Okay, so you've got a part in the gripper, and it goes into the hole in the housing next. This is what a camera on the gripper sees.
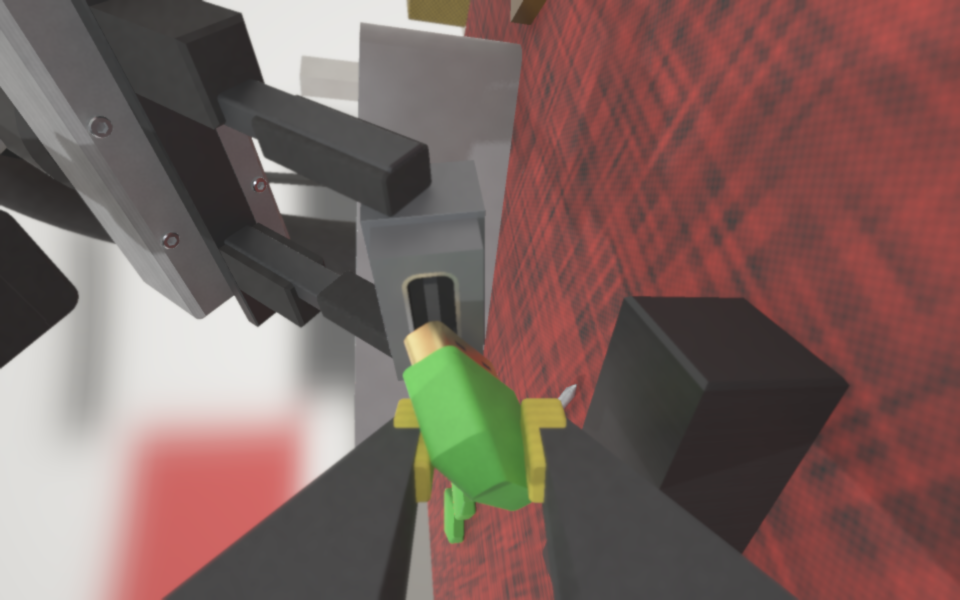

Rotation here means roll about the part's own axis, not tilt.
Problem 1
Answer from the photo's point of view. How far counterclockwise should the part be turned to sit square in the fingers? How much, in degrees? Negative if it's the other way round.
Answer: -27

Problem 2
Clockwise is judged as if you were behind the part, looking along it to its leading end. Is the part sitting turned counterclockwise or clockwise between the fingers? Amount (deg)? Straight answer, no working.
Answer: 27° counterclockwise

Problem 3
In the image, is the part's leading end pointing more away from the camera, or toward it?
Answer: Away
